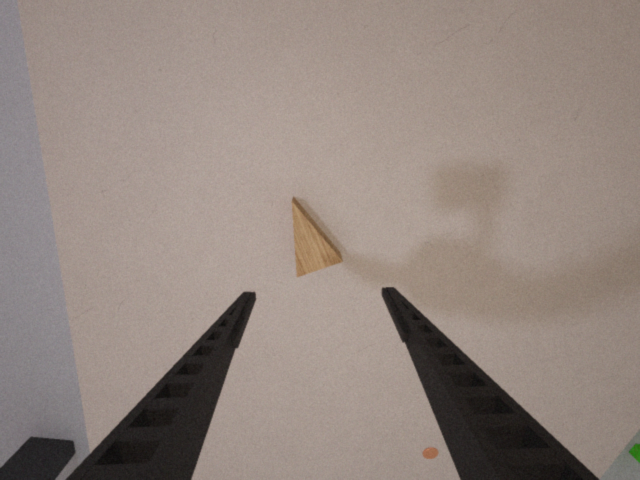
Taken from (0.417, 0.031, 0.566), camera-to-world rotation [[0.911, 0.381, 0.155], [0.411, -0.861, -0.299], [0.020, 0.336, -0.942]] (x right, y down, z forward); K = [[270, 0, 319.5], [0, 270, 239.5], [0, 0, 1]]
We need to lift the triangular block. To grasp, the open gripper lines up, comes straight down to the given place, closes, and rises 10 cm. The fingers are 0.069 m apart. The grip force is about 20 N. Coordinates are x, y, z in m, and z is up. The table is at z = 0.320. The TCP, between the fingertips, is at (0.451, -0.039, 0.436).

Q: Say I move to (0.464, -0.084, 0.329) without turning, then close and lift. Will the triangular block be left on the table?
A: Yes.
